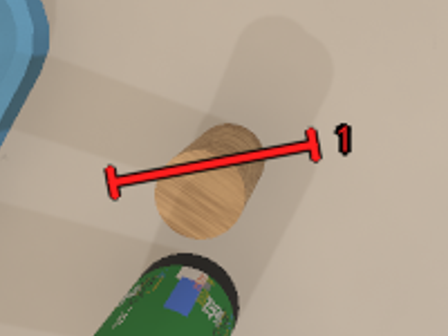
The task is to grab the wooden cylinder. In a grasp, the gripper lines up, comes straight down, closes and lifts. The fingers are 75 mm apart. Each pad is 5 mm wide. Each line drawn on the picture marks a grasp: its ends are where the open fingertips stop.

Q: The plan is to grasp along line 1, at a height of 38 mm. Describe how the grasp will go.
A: It's held firmly, and lifts cleanly.
